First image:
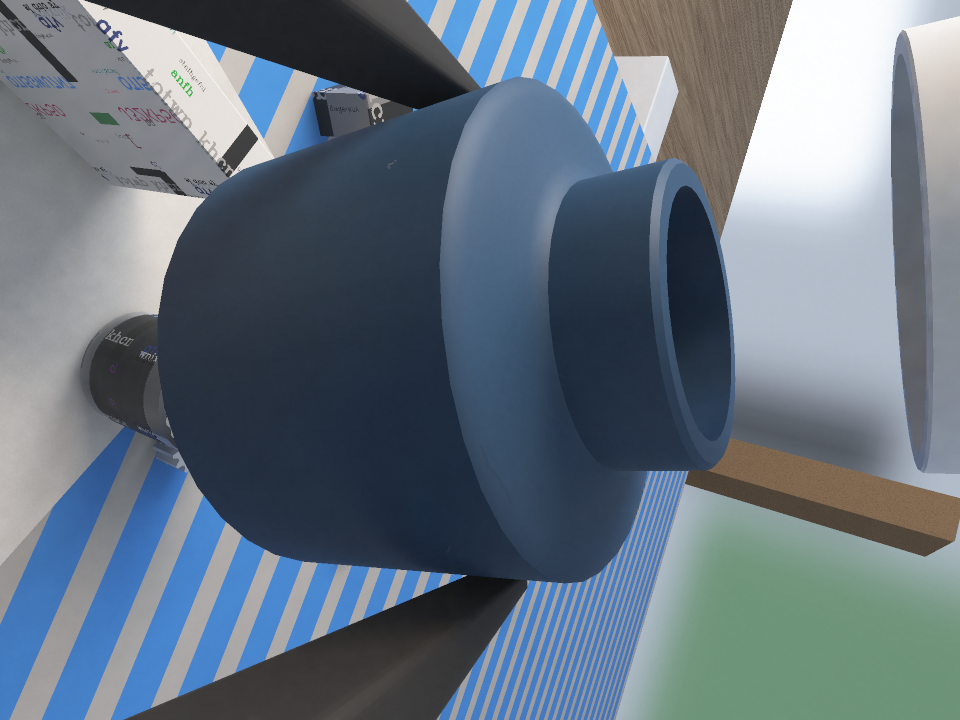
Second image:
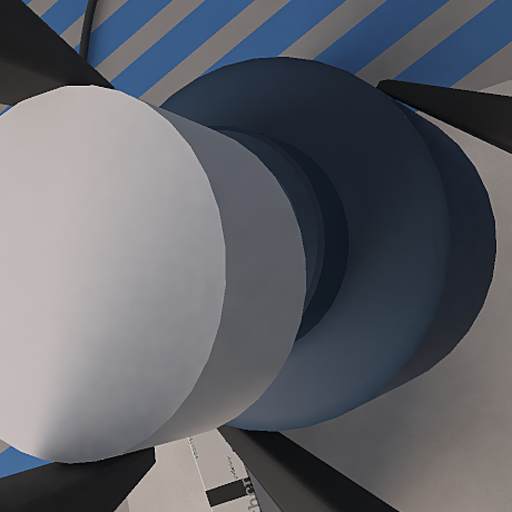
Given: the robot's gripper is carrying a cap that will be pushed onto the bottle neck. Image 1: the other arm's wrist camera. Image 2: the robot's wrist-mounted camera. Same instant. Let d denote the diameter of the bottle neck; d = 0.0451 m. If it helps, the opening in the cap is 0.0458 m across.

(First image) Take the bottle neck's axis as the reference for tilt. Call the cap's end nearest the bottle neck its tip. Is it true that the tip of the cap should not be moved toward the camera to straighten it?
Yes
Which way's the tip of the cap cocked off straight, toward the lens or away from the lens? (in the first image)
Toward
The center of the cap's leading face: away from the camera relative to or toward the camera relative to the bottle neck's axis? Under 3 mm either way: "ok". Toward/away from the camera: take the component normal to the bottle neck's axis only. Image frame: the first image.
Toward
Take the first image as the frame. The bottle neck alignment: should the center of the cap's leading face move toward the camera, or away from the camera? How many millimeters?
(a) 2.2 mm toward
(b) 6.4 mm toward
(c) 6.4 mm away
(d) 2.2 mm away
c
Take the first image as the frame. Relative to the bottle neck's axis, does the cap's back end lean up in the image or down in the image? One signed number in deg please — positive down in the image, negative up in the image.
+3
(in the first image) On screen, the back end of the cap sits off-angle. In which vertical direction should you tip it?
Up
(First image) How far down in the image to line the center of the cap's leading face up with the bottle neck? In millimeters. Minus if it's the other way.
+3.7
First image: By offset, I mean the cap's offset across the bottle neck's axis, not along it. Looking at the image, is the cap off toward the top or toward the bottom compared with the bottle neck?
It's off toward the top of the image.
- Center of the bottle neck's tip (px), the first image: (703, 313)
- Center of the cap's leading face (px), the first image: (905, 258)
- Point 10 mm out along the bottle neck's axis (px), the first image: (777, 304)
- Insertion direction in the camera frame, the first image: [-0.85, 0.09, 0.51]
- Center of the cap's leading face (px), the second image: (154, 281)
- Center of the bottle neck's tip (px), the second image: (205, 245)
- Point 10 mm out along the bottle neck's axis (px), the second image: (179, 245)
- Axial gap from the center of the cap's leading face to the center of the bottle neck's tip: 25.2 mm
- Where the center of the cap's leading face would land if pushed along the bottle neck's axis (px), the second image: (224, 278)
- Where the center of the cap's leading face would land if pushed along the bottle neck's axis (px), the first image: (690, 288)
